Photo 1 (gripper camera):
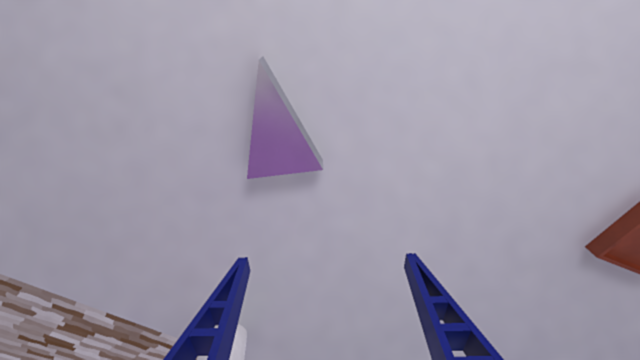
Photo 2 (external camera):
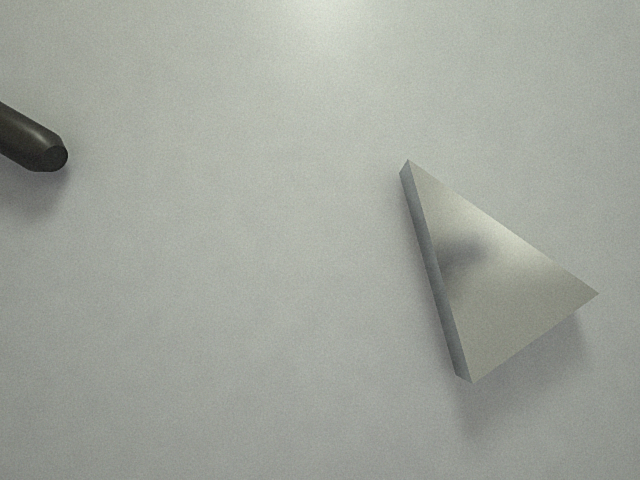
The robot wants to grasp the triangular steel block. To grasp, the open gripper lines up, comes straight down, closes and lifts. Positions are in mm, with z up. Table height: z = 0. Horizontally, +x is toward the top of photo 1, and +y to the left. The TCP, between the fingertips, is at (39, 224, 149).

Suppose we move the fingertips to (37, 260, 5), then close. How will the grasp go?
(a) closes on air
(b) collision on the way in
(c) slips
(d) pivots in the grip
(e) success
e

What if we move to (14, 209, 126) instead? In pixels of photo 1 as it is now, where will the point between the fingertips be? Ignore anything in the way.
(353, 262)

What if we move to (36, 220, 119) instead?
(333, 222)
